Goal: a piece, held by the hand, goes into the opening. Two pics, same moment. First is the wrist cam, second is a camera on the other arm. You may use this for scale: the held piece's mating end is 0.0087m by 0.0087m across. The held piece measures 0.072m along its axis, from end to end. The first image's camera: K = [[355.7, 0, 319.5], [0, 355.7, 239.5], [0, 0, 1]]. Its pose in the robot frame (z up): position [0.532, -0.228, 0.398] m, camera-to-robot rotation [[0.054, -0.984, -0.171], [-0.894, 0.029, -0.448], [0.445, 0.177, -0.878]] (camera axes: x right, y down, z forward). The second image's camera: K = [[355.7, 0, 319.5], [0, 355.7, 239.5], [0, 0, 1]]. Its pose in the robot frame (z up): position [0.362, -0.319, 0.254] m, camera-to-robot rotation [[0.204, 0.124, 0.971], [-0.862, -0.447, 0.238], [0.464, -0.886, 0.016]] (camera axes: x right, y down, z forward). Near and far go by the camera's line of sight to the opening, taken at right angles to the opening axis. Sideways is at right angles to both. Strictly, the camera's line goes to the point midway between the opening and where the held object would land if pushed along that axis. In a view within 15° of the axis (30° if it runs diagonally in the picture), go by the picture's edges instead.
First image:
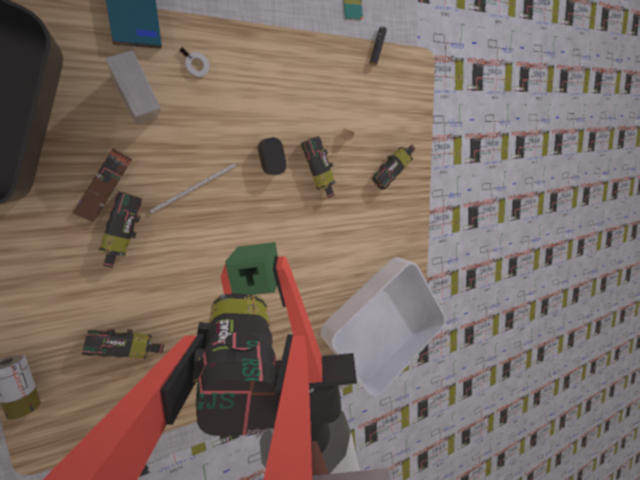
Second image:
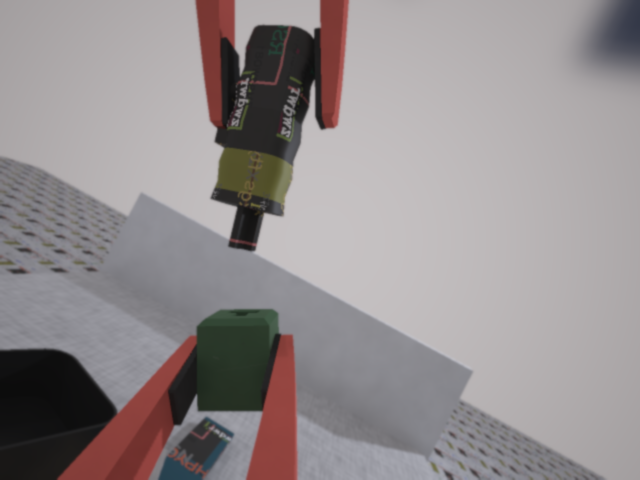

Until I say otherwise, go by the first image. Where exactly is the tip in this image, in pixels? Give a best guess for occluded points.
(239, 301)
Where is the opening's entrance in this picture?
(249, 277)
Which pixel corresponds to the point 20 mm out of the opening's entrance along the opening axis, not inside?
(240, 293)
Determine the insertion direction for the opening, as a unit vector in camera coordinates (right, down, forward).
[0.03, -0.28, 0.96]
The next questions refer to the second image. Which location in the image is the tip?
(237, 248)
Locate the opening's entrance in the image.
(242, 312)
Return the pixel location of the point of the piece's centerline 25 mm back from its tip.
(254, 176)
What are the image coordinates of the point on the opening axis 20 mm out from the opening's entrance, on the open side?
(241, 255)
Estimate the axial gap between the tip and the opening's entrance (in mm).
22.3
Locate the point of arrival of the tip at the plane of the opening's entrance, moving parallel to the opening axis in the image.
(238, 314)
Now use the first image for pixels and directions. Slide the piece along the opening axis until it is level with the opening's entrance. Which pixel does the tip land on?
(249, 283)
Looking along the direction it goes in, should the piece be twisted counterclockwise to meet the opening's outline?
Yes.
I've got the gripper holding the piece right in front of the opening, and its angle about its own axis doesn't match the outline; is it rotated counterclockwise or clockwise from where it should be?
It's rotated 17° clockwise from where it should be.
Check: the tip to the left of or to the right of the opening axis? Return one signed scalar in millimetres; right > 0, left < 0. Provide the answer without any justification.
1.7
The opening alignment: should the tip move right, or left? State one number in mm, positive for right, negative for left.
-1.7
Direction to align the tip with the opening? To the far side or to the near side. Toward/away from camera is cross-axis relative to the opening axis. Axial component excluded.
near side
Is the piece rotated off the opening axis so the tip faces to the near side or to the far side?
far side
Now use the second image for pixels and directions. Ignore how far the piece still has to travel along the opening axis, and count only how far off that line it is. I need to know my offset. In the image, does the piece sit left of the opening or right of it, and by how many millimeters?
Left of it, 1.2 mm
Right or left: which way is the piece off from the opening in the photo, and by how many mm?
Left, 1.2 mm
